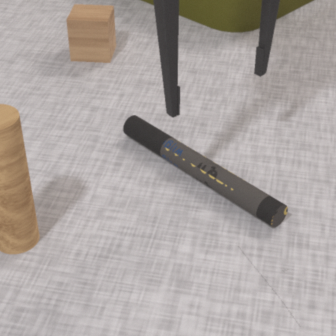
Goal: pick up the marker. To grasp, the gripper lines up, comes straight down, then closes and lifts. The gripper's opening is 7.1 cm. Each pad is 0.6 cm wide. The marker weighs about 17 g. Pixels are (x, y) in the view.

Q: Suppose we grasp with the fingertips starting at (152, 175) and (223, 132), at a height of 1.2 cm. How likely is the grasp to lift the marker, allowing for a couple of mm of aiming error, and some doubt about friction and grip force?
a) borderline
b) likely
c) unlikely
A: a
